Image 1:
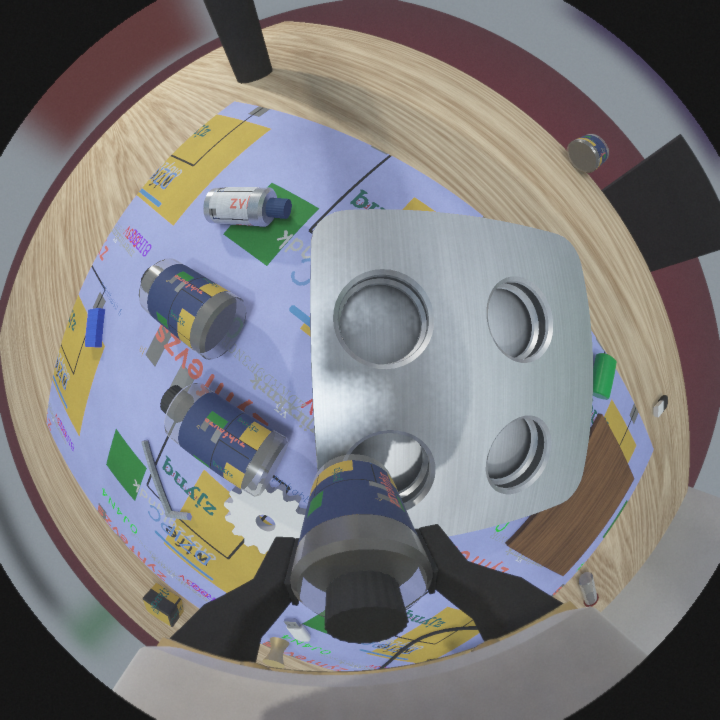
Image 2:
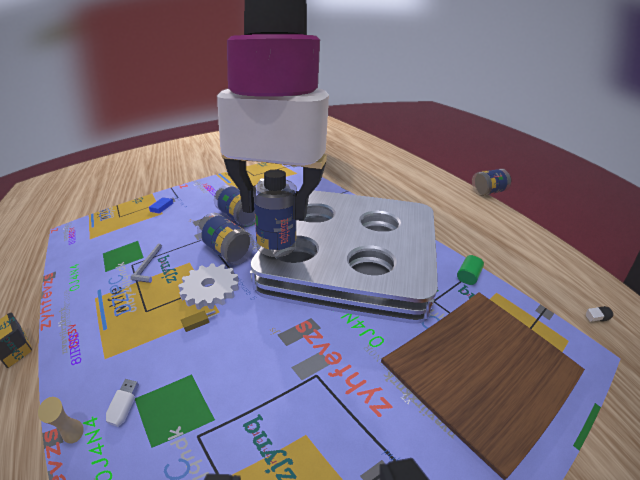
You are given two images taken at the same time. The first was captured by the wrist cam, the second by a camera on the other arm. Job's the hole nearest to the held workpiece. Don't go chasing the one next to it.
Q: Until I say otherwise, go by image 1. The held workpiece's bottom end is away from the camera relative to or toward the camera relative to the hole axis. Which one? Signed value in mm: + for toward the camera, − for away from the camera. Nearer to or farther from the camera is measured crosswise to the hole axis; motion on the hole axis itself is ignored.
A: -3.8

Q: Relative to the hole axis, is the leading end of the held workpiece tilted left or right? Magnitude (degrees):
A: left, 3°

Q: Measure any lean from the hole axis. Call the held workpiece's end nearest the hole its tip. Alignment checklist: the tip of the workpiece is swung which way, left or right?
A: left

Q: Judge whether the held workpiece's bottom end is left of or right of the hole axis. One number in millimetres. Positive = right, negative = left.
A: -17.4
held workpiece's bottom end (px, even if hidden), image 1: (353, 489)
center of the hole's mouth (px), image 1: (388, 475)
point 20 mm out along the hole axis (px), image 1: (394, 495)
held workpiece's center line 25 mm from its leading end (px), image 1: (355, 517)
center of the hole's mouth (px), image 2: (295, 248)
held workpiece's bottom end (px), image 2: (276, 246)
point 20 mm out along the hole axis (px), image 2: (294, 230)
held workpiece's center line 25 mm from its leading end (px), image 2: (275, 224)
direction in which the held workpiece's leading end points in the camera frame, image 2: [-0.04, 0.83, 0.56]
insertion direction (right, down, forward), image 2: [0.01, 0.84, 0.55]
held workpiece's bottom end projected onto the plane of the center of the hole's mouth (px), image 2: (276, 248)
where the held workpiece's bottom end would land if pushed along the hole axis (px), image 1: (353, 486)
